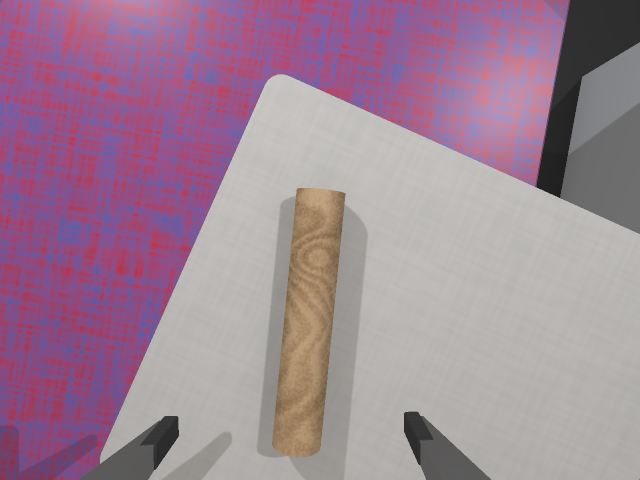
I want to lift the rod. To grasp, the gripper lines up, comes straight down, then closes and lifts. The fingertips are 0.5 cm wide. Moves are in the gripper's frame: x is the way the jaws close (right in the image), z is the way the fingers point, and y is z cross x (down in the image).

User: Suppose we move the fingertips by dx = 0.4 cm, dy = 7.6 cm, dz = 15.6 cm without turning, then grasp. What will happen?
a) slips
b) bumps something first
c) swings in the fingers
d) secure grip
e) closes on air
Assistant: d
